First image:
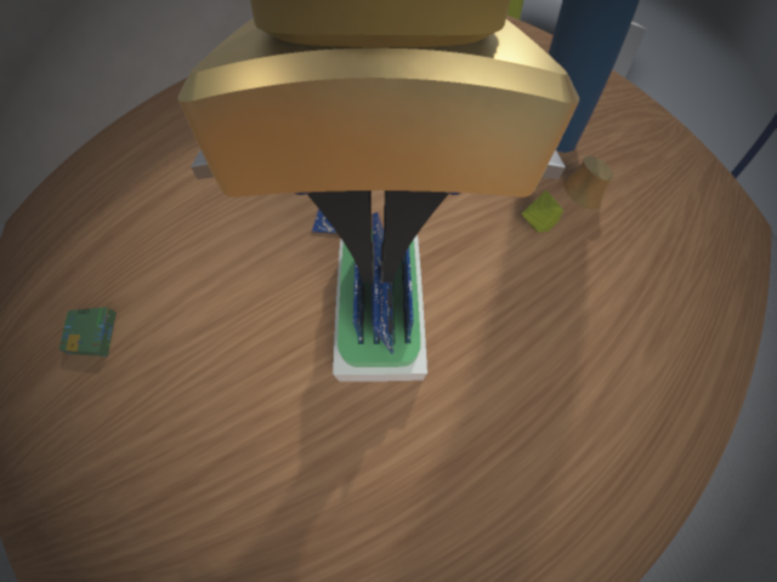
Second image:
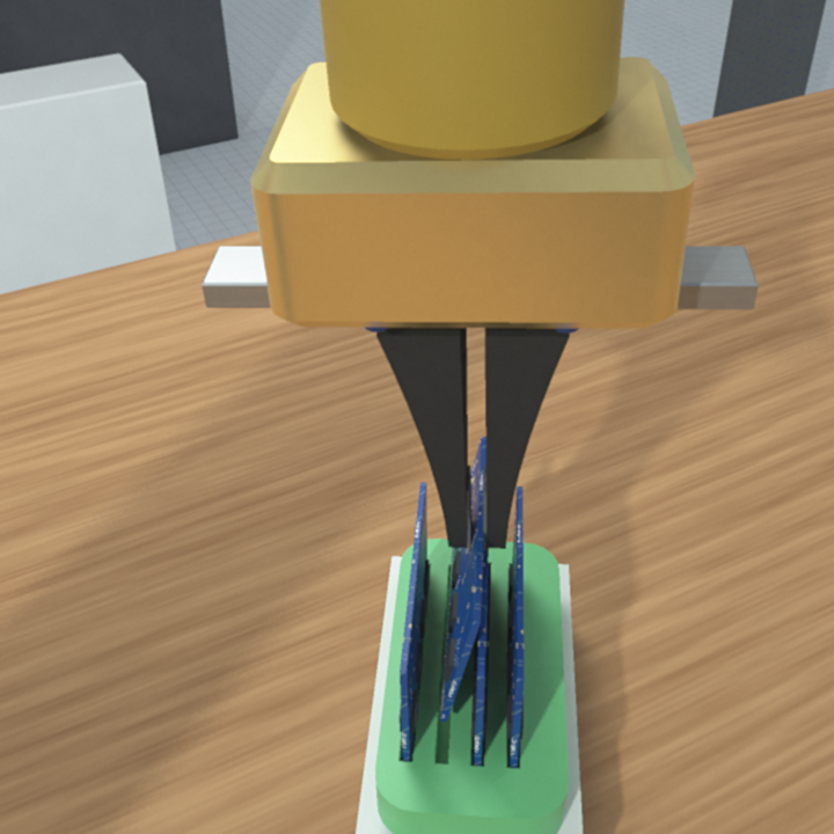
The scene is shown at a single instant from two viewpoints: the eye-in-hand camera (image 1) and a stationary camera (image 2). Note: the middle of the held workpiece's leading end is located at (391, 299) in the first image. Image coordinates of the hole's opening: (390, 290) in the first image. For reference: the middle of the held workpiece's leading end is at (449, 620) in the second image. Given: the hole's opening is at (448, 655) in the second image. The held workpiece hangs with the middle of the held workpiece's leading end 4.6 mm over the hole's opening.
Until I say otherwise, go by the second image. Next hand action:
Tilt the held workpiece's upper end 10.9 deg left, pivoting on its bottom. Move the held workpiece 8 mm towards the camera. Then guide it straight in.
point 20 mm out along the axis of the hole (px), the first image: (391, 273)
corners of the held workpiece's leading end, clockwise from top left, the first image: (389, 254), (391, 254), (394, 351), (391, 352)
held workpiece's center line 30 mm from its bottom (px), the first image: (379, 272)
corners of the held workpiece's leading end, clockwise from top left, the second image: (452, 537), (458, 538), (446, 718), (440, 717)
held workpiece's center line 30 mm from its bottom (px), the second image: (474, 541)
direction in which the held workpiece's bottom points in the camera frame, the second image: [-0.17, 0.75, 0.64]
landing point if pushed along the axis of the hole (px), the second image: (449, 631)
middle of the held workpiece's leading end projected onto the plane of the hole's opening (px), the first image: (391, 302)
